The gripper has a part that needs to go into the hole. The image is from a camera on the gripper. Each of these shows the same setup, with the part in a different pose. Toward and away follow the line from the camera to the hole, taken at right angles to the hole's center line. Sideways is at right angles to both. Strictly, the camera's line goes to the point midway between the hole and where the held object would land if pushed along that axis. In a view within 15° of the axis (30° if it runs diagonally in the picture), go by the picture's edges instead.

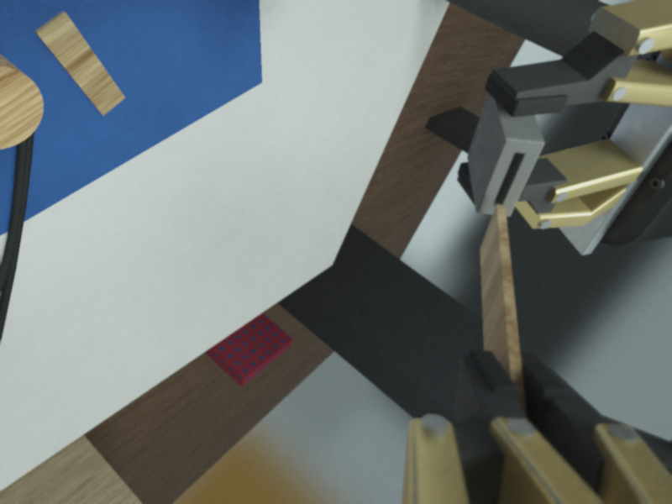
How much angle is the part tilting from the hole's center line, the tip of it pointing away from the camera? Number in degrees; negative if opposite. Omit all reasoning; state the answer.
2.3
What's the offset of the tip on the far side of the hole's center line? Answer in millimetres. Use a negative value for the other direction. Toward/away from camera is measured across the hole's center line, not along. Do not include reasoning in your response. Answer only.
15.1
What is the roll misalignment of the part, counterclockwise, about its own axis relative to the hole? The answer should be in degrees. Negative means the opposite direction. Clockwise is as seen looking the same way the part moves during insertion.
2.3
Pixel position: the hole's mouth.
(508, 181)

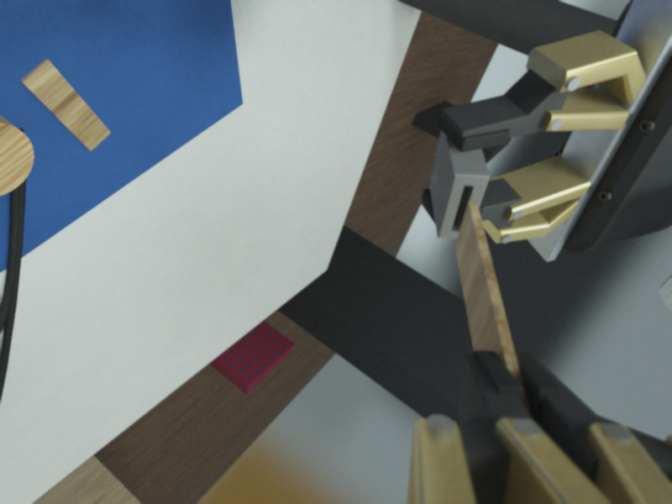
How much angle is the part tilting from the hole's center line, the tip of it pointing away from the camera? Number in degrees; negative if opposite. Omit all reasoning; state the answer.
0.0
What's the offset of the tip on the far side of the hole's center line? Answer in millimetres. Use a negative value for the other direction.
0.0
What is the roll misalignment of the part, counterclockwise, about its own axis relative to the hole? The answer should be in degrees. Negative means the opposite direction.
0.0
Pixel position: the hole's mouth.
(461, 209)

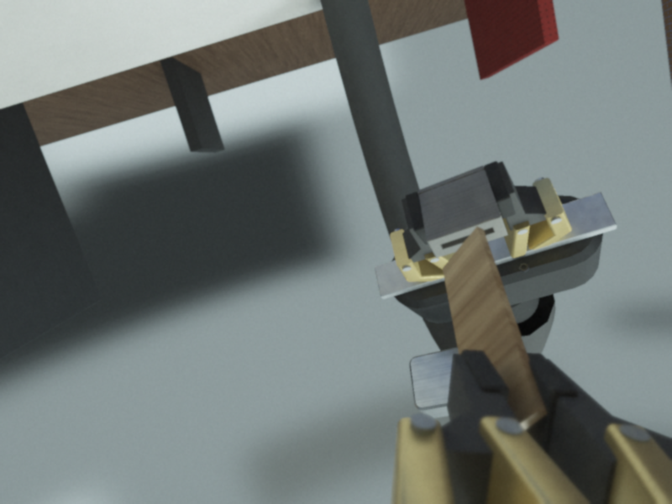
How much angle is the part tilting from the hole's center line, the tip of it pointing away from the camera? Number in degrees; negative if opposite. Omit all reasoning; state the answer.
10.6
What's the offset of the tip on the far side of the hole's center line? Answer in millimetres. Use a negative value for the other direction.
-13.8
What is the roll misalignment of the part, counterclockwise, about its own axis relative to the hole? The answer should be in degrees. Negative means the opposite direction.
36.4
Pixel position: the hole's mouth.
(467, 238)

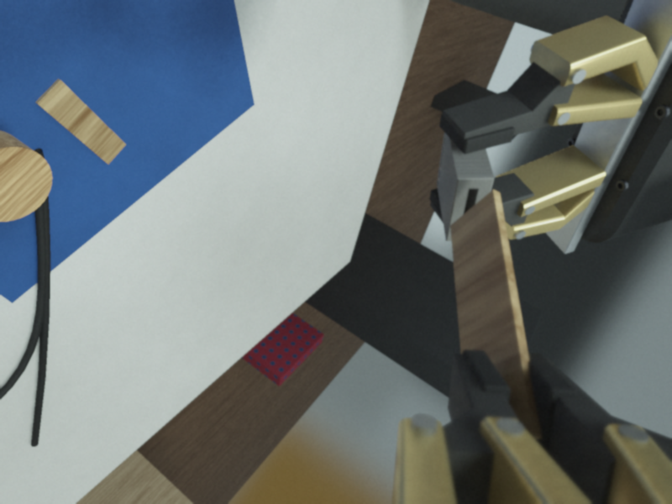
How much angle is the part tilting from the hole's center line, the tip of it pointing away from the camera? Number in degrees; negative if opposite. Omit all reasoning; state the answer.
-4.8
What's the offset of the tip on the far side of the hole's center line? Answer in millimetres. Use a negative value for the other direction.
-6.2
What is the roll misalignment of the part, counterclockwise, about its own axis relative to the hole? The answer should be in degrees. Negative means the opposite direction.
-29.8
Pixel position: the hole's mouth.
(468, 212)

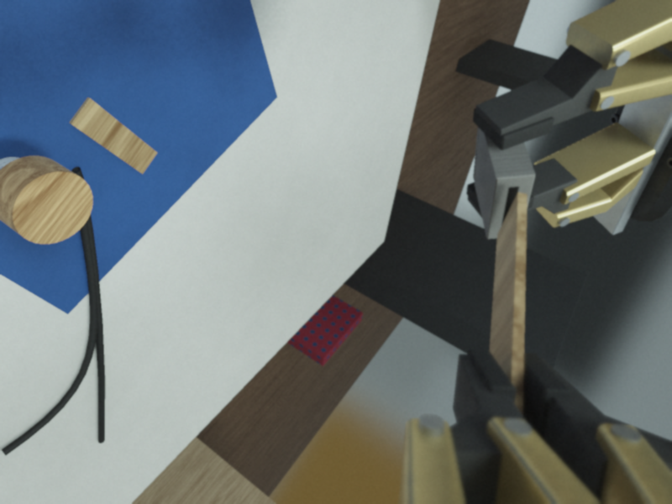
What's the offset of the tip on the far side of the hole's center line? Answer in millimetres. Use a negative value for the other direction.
-1.9
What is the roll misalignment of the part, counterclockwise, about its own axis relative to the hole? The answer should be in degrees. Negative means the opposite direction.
-10.3
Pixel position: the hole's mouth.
(509, 210)

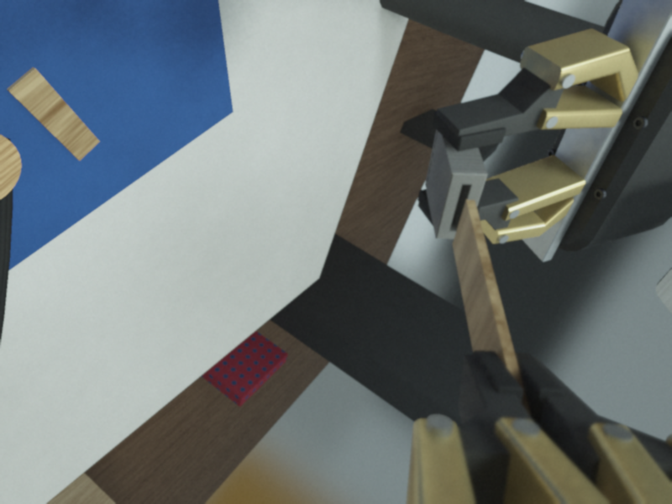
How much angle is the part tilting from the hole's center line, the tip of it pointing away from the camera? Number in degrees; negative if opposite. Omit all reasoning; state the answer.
-1.7
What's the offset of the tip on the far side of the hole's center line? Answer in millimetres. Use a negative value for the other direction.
0.1
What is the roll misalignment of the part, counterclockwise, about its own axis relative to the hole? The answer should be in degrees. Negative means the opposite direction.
0.0
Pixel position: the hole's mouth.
(459, 209)

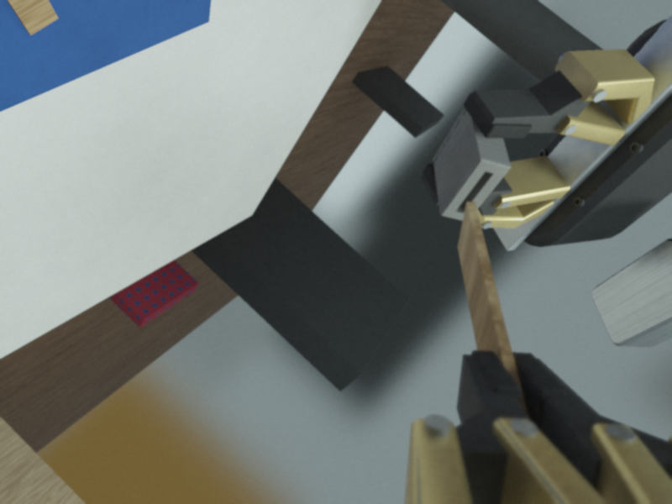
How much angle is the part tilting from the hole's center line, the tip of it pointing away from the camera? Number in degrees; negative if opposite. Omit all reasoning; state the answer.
5.1
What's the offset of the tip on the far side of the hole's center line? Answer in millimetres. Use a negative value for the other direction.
-2.8
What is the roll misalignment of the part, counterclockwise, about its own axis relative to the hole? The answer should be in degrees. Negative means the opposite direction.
19.8
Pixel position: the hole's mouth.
(473, 193)

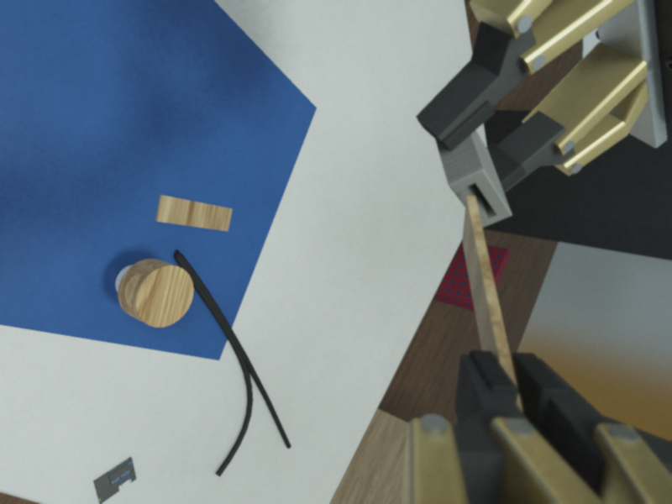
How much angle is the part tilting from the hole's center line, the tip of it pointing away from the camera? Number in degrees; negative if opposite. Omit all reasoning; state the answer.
8.1
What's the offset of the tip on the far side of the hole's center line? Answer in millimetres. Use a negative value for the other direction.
0.7
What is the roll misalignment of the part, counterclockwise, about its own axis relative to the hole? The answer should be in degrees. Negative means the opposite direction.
-26.9
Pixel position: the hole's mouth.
(482, 201)
